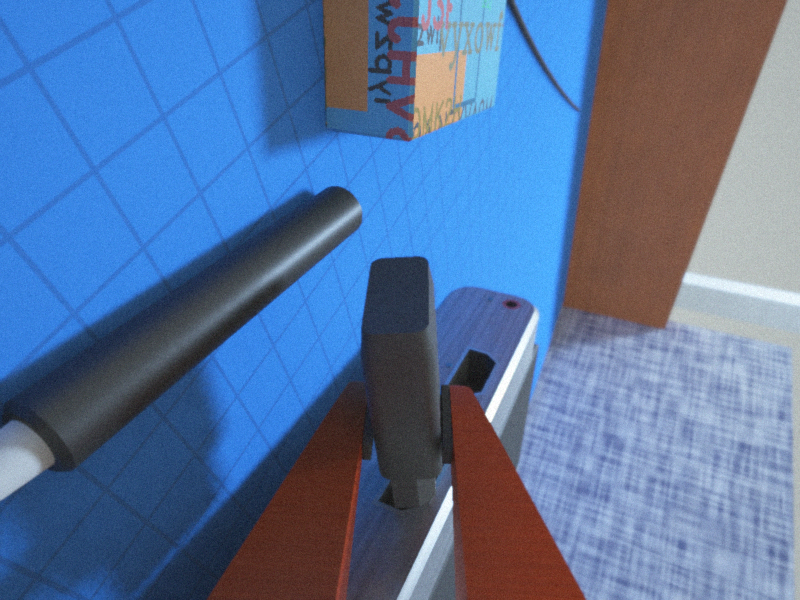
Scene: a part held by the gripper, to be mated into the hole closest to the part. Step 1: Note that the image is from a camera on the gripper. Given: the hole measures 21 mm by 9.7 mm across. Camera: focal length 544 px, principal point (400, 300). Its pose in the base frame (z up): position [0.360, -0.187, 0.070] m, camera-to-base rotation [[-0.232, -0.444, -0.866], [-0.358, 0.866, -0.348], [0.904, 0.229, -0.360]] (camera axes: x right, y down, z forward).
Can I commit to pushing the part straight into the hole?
No. Tilt the part's back end 5° right and 4° farther from the camera, pivoting on its tip. Roll it 23° clockwise, as seen from its back end. Then slide it straight in.

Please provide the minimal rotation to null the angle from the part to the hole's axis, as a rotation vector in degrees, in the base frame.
[-2, -2, -6]

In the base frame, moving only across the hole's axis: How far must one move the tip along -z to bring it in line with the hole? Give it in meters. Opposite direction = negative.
0.0000

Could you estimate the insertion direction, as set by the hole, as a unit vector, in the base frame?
[-0.83, 0.55, 0.00]
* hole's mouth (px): (416, 475)
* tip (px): (416, 469)
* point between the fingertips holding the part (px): (409, 389)
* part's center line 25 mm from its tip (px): (408, 394)
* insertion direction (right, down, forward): [0.00, 0.85, 0.53]
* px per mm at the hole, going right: 4.2
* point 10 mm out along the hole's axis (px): (417, 445)
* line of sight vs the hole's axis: 40°
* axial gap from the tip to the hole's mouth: 0.0021 m
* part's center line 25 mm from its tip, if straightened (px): (418, 388)
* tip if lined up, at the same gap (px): (416, 468)
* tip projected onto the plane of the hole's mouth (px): (415, 475)
